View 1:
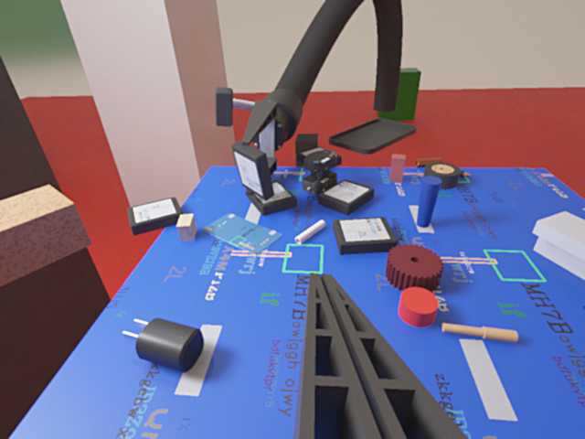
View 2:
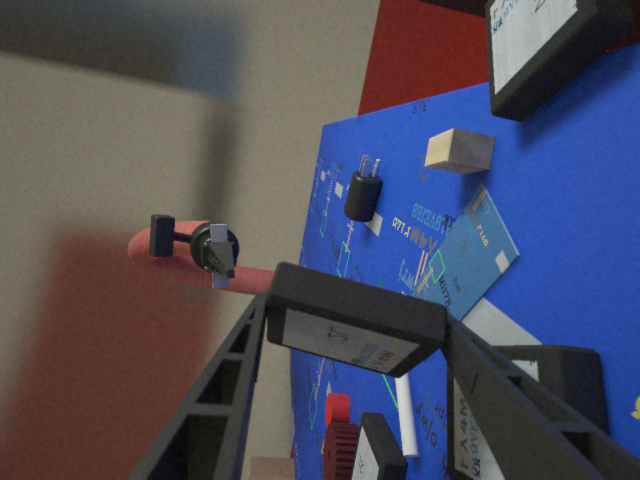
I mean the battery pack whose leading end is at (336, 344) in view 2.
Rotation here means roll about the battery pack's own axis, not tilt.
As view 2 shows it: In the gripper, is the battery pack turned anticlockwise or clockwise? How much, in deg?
Clockwise, 11.9 degrees
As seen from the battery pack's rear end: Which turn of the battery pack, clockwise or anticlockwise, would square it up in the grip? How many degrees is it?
Anticlockwise, 11.9 degrees
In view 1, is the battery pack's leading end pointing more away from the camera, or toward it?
Toward
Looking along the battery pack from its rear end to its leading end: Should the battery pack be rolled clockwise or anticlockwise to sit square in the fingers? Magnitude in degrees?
Anticlockwise, 11.9 degrees
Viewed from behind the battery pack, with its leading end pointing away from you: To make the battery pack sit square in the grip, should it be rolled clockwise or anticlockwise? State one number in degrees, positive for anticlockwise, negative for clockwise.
11.9
